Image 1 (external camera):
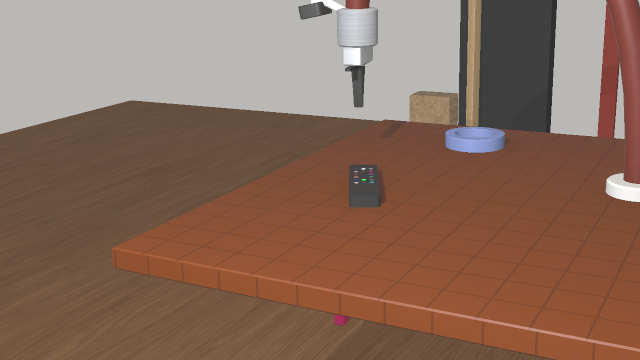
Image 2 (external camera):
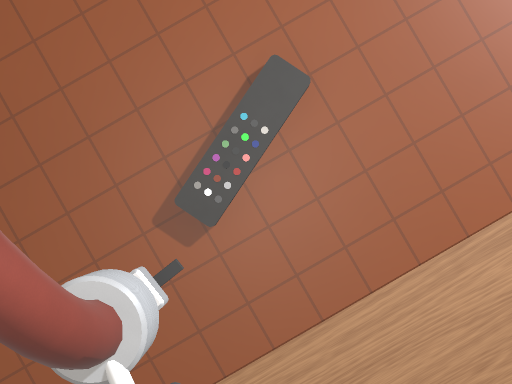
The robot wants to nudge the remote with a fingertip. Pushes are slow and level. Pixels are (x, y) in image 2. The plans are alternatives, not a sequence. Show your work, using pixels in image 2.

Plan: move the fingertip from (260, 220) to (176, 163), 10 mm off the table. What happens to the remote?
Center of mass: (242, 141)
Looking along the push, its line passes 54 mm left of the center of mass.
Pushing on the left turns it clockwise.
Answer: It slides, and turns clockwise by about 40° (seen from above).

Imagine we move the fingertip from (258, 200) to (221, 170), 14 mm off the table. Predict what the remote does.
Center of mass: (242, 141)
Looking along the push, its line passes 35 mm left of the center of mass.
Pushing on the left turns it clockwise.
Answer: It slides, and turns clockwise by about 20° (seen from above).

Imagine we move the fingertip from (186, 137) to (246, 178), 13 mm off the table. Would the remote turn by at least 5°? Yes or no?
Center of mass: (242, 141)
Looking along the push, its line passes 28 mm right of the center of mass.
Pushing on the right turns it counterclockwise.
Answer: Yes

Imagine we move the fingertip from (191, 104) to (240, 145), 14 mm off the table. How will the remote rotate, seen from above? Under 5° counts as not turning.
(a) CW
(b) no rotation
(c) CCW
Center of mass: (242, 141)
Looking along the push, its line passes 5 mm right of the center of mass.
Pushing on the right turns it counterclockwise.
Answer: c

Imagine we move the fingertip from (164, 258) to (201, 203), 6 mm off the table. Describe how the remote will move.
Center of mass: (242, 141)
The line of the push goes through the center of mass.
That leaves almost no lever to turn it.
Answer: It slides along with almost no turn.

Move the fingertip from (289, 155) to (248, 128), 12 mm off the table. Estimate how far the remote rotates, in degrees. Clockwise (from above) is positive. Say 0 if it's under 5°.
Center of mass: (242, 141)
Looking along the push, its line passes 13 mm right of the center of mass.
Pushing on the right turns it counterclockwise.
Answer: -20
